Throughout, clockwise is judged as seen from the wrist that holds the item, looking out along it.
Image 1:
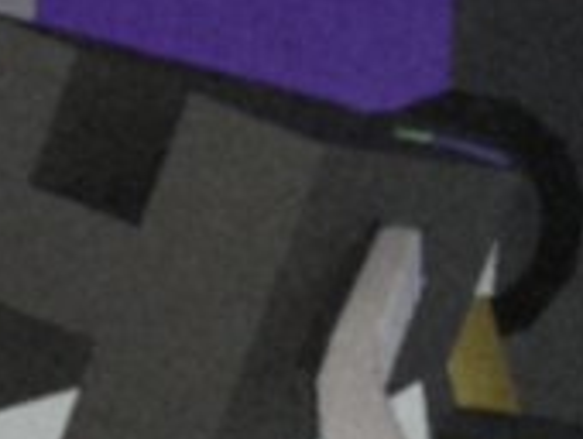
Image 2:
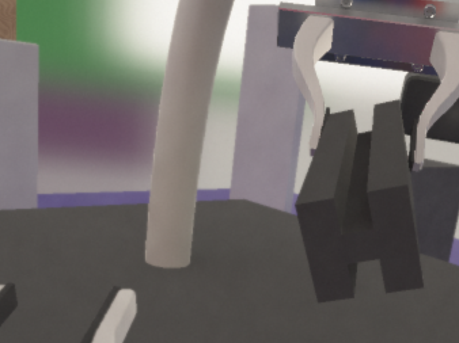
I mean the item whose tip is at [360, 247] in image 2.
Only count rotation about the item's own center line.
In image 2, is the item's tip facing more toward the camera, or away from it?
toward
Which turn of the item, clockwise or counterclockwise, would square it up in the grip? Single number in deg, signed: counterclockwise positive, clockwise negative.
19
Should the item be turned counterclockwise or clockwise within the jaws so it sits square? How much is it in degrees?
19° counterclockwise
